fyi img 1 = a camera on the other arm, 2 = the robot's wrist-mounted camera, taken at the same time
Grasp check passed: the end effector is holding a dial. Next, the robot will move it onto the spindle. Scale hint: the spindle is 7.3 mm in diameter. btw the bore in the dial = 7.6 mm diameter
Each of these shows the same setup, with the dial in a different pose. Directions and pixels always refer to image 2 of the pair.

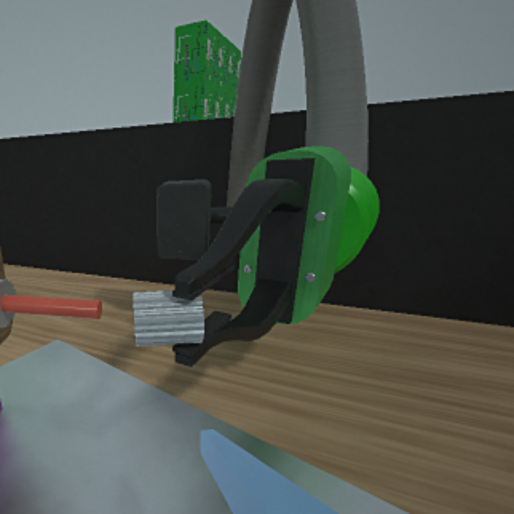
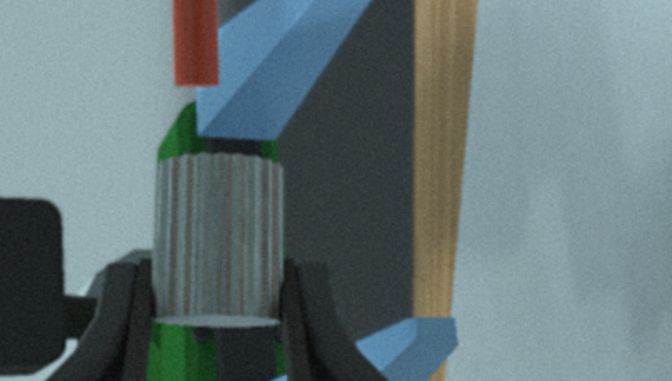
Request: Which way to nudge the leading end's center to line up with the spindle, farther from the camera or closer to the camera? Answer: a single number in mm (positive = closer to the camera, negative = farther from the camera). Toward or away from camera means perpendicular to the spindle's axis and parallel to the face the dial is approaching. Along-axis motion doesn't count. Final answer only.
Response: -1
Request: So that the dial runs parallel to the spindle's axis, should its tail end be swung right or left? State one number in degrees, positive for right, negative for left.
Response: 2
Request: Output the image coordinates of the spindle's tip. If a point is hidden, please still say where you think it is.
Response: (196, 85)

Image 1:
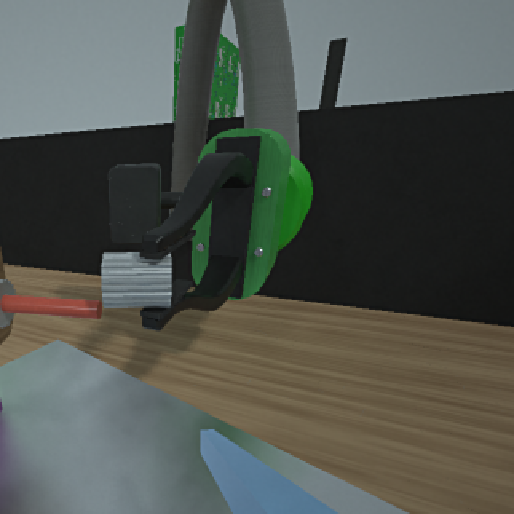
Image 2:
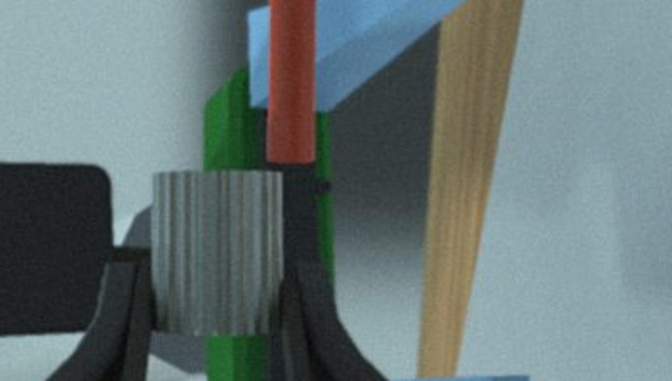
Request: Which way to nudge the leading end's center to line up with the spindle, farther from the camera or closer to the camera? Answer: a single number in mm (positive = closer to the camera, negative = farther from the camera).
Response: -2
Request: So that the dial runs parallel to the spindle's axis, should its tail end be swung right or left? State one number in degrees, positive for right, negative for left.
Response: -1
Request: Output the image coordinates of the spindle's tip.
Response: (290, 160)

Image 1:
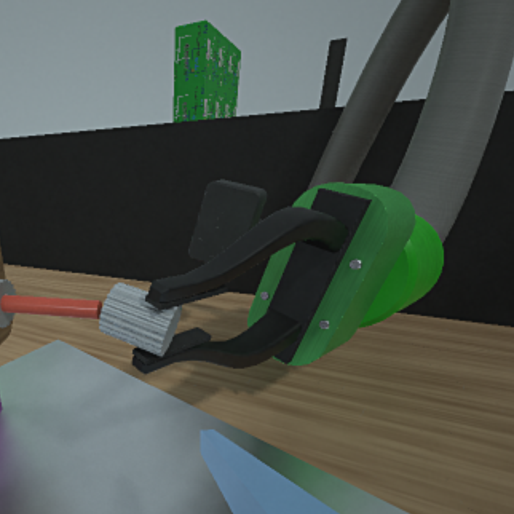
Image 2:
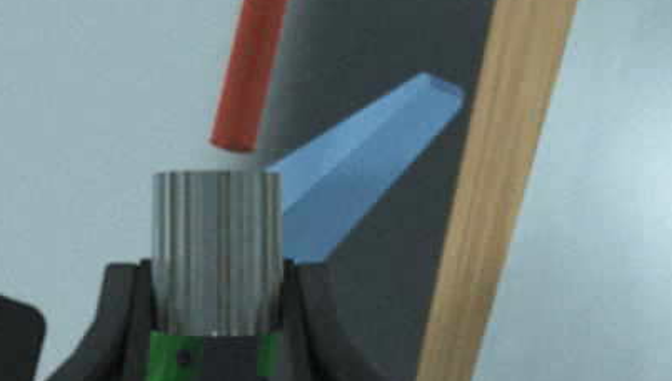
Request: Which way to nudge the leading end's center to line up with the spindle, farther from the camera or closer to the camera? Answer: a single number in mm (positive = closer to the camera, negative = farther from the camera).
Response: 0
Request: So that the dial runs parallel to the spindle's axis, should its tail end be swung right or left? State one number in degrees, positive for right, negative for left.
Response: -13
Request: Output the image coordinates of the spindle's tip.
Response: (231, 146)

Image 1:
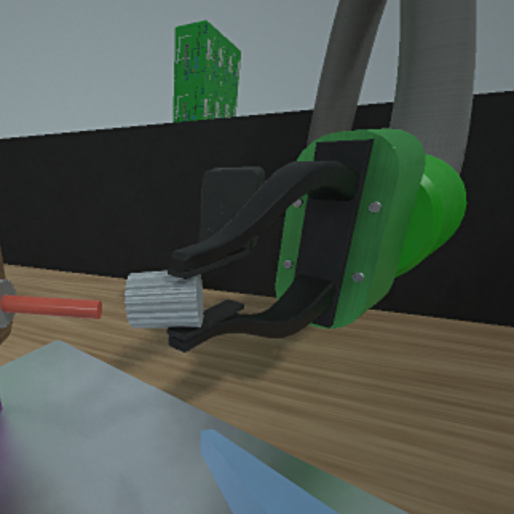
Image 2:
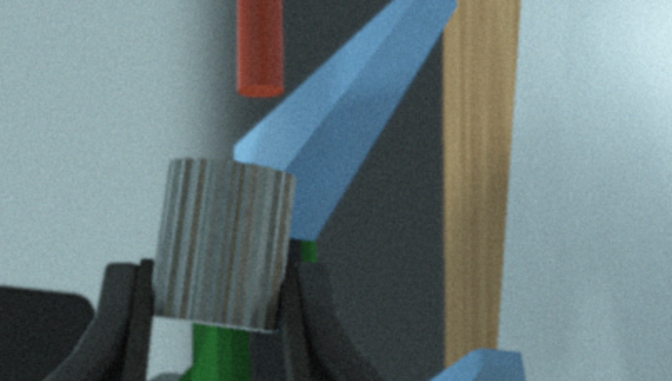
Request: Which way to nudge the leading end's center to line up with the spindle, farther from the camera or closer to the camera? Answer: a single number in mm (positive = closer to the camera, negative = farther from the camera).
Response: 0
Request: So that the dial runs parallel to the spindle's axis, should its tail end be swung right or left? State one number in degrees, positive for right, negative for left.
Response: 8
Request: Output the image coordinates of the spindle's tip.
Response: (260, 91)

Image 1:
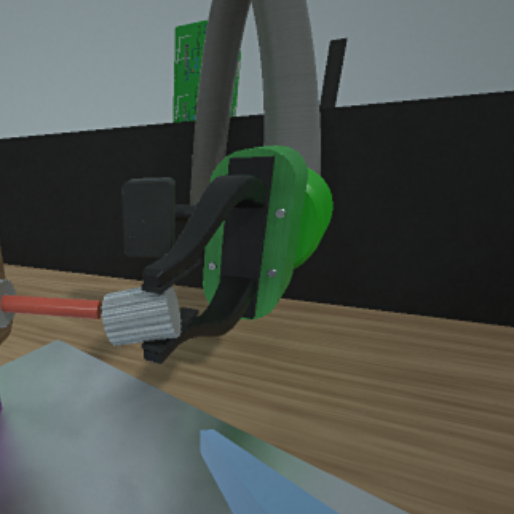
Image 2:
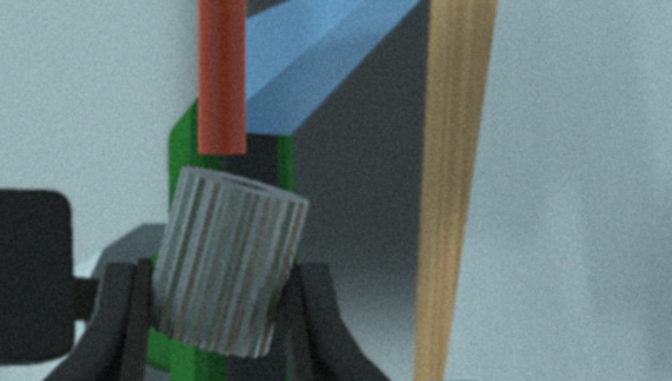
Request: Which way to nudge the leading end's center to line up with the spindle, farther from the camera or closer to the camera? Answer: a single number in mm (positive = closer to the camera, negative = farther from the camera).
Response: 0
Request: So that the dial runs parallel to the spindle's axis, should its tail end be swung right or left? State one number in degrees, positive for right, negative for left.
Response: 15
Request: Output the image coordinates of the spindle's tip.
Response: (221, 152)
